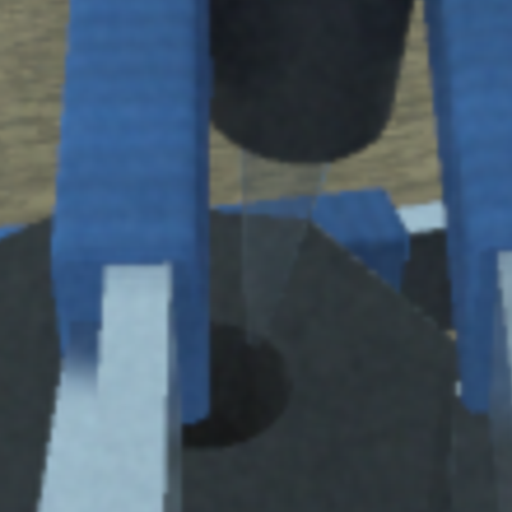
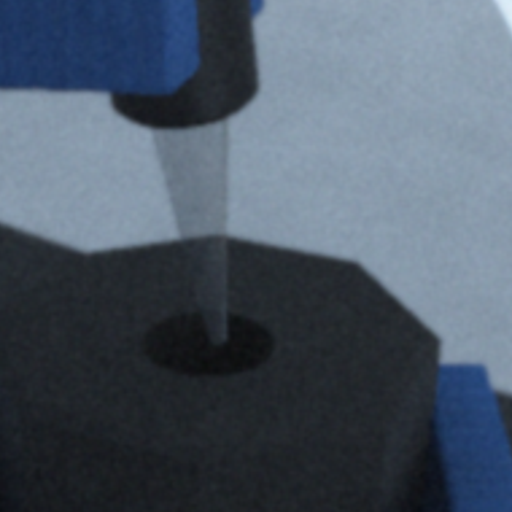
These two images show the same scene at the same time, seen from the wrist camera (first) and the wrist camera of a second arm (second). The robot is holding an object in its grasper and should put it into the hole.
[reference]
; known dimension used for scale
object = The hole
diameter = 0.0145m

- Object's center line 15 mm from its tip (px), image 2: x=201, y=213
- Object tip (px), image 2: x=218, y=340
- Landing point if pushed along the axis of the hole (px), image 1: x=254, y=363
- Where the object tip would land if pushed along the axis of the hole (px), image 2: x=217, y=364
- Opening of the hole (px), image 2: x=208, y=342
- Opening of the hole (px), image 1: x=200, y=384
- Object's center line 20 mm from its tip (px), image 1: x=282, y=169
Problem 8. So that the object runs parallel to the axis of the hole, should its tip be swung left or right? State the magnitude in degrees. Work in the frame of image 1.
6° right
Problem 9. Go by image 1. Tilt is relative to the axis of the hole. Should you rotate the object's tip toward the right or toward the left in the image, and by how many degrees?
Toward the right, 6°
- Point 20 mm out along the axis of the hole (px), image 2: x=210, y=169
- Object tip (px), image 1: x=254, y=339
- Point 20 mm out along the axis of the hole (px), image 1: x=196, y=198
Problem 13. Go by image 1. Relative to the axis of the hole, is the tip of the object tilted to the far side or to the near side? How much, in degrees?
6° to the far side
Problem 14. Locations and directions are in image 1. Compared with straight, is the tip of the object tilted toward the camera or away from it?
The tip is tilted 6° away from the camera.
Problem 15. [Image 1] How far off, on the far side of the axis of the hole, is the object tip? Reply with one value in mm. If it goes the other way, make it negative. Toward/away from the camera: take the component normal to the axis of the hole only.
2.2
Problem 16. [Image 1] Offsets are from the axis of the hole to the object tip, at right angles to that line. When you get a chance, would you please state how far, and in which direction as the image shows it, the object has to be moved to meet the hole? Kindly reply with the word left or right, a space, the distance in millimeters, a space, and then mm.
left 4.3 mm
